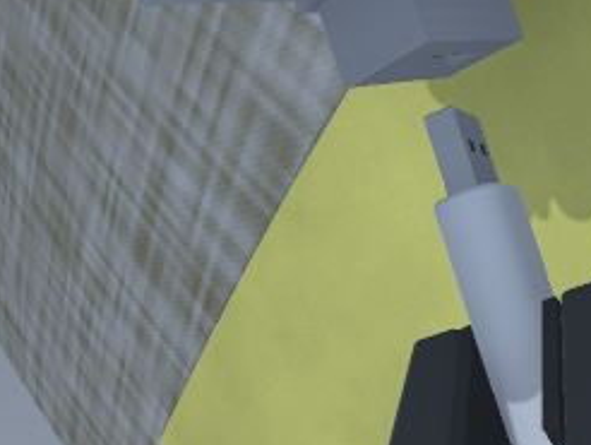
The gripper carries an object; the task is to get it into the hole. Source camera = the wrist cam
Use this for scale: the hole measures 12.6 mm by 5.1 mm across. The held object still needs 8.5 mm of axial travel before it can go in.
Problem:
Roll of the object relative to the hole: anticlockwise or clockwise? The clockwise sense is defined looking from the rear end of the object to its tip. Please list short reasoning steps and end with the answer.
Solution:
Across its tip, its midline runs from x=437, y=122 to x=465, y=110
Matched to the hole, that would run from x=440, y=122 to x=462, y=110
So it's rolled about 21° clockwise
So: clockwise
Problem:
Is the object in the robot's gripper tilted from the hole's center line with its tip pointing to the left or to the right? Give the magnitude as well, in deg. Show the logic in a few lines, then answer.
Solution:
Tip at x=451, y=116
30 mm back along its center line: x=516, y=317
If it were straight, that would be at x=523, y=313
The difference has a component of 7.3 px to the left
At about 7.06 px/mm, that's 7.3 / 7.06 = 1.0 mm
Its rear end leans asin(1.0 / 30) = 2° that way, so its tip points to the right
So: right, 2°
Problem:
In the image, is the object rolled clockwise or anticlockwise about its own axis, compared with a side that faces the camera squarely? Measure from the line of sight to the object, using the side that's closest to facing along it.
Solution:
anticlockwise
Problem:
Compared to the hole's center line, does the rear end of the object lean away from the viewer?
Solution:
no
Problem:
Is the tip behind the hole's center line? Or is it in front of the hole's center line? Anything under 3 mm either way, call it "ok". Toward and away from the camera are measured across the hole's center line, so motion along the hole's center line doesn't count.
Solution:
ok
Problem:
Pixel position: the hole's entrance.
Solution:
x=438, y=61
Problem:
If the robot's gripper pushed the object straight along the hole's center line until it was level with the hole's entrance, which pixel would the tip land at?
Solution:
x=431, y=62
